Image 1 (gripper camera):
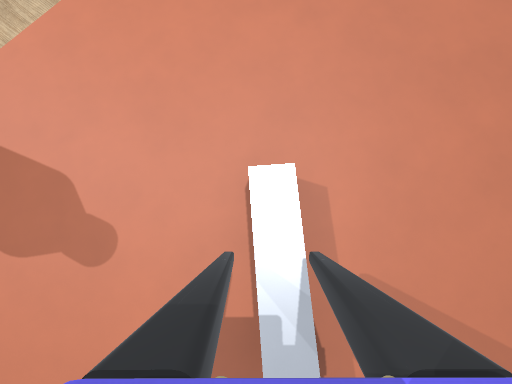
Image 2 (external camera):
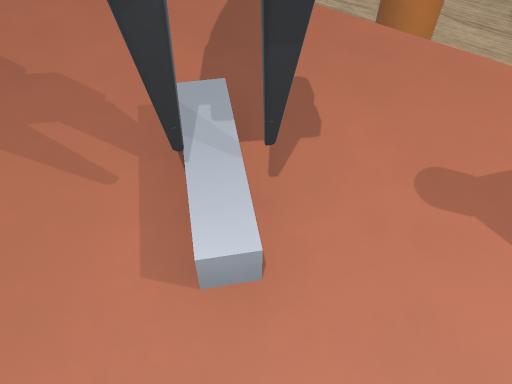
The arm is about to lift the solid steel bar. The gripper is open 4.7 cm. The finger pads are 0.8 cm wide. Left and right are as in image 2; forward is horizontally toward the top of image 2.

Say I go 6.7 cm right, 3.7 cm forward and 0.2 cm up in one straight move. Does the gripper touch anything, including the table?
No.
